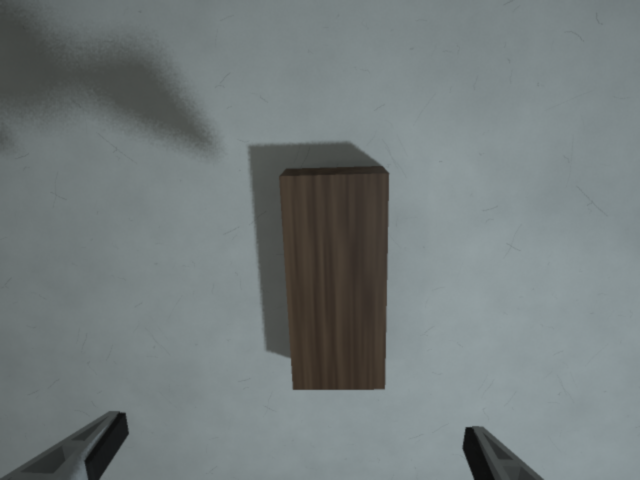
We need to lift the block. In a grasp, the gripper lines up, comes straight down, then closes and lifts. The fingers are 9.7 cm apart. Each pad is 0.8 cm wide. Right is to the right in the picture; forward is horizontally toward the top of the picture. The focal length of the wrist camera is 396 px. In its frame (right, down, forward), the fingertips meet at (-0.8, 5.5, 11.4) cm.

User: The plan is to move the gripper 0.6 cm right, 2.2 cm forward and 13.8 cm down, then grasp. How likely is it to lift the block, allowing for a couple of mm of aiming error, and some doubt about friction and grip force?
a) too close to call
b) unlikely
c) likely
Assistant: c

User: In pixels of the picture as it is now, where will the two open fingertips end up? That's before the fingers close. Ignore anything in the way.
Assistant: (246, 225) and (407, 229)

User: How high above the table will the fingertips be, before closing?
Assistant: 1.7 cm
